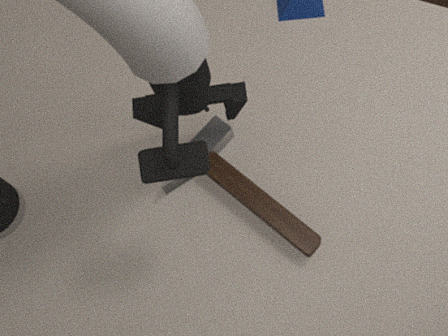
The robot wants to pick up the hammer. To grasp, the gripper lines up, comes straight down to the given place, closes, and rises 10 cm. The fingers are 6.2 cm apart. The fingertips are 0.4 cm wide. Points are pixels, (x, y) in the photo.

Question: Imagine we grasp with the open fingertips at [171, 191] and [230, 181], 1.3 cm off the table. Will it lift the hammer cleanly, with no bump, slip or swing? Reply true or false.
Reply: false
